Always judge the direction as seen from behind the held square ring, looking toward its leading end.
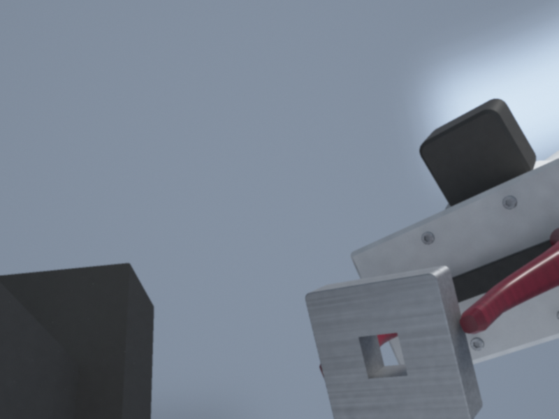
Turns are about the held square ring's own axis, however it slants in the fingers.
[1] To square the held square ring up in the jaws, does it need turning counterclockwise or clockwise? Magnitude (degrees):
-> 12 degrees clockwise

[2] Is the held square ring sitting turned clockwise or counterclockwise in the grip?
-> counterclockwise
